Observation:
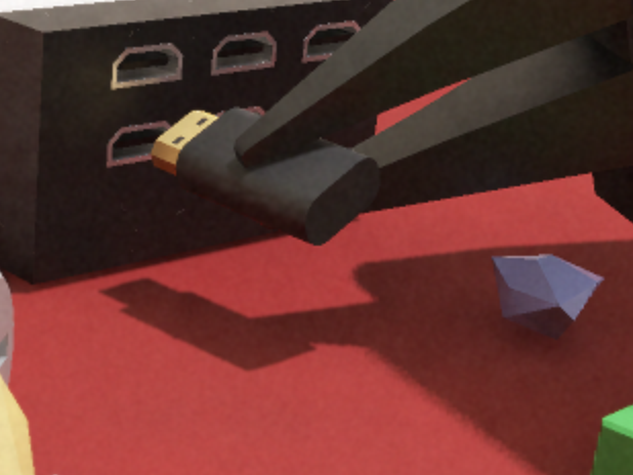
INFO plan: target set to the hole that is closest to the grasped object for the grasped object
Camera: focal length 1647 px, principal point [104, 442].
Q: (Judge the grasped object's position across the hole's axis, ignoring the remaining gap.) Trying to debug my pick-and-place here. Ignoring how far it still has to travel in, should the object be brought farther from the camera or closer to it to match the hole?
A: Farther

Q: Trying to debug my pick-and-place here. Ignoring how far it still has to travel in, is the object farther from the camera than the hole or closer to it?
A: Closer

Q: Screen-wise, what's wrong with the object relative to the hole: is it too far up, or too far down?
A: It's too far up on the screen.

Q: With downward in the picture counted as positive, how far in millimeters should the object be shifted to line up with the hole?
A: +4 mm

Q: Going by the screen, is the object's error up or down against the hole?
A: The error is up on the screen.

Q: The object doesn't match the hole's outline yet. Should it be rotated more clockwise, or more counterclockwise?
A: It should be rotated more clockwise.

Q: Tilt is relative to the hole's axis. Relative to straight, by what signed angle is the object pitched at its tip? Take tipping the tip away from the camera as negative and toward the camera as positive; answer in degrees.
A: +3°
